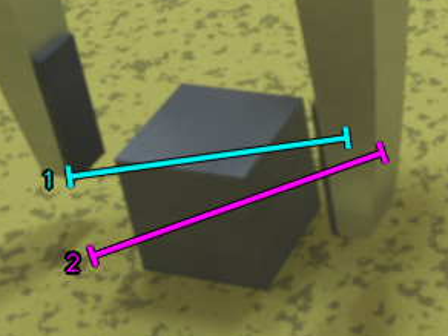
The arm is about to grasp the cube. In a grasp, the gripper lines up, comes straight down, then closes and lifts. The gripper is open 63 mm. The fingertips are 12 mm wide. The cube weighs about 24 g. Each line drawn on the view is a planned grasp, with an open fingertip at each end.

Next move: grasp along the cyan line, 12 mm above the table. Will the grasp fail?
Yes
